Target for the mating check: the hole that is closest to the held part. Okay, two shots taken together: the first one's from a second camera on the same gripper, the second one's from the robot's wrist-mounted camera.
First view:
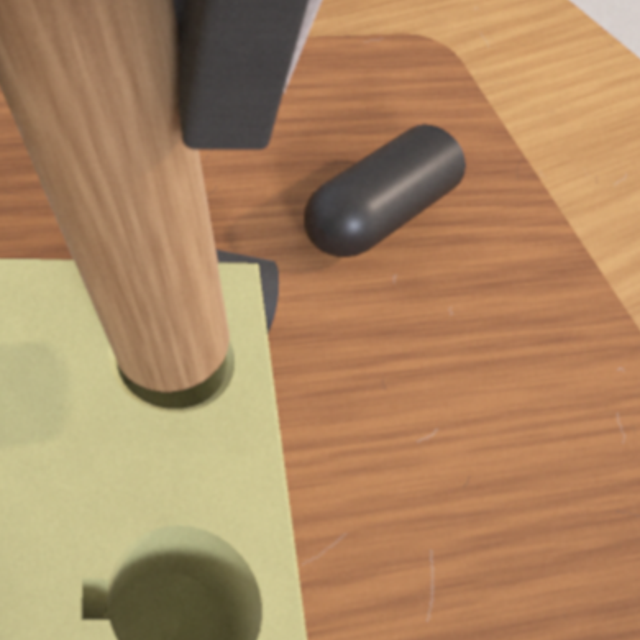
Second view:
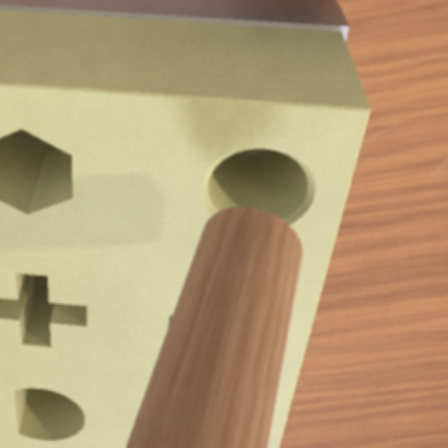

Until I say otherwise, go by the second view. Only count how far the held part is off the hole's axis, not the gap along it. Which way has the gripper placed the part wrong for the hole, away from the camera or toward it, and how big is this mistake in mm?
Away from the camera, 3.5 mm.
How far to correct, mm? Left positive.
-2.5 mm
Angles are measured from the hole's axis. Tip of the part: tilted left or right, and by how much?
Right by 14.2°
